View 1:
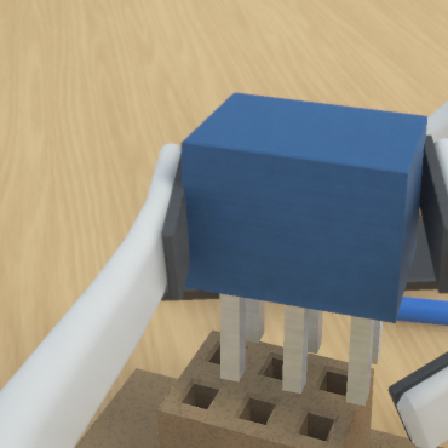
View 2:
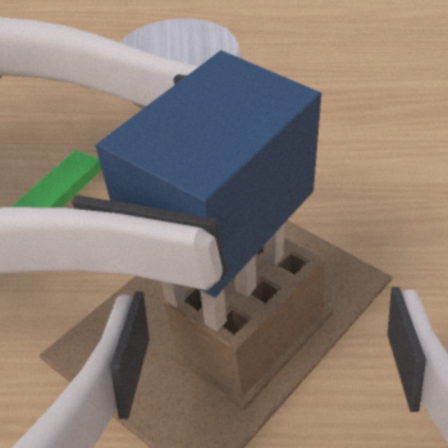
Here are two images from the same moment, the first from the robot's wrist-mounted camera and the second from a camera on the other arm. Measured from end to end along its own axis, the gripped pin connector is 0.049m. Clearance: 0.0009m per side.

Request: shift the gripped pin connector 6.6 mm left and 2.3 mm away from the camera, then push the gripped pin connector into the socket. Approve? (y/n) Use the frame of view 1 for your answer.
No. Swing the gripped pin connector's tail end 4° toward the camera, pivoting on its leading end. Turn it 5° clockwise, as seen from its tail end. Then make that move, and slide it straight in.

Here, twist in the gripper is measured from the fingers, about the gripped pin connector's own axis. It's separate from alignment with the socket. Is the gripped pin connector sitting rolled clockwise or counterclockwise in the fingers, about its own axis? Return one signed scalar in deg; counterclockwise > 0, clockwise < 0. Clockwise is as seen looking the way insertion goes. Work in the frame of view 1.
-15
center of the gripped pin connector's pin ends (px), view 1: (302, 365)
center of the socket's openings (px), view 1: (269, 386)
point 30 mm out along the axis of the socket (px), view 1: (267, 260)
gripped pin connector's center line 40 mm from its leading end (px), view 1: (309, 177)
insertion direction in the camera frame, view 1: [-0.03, 0.91, 0.42]
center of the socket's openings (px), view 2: (246, 279)
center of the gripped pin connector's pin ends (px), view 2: (226, 277)
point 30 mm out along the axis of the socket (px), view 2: (236, 194)
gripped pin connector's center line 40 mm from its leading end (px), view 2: (216, 154)
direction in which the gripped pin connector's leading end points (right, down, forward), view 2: [-0.04, 0.62, 0.78]
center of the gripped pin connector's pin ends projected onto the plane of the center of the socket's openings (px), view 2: (228, 296)
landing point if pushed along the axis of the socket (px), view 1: (302, 394)

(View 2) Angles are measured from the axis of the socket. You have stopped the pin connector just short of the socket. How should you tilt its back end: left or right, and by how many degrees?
Left, 3°
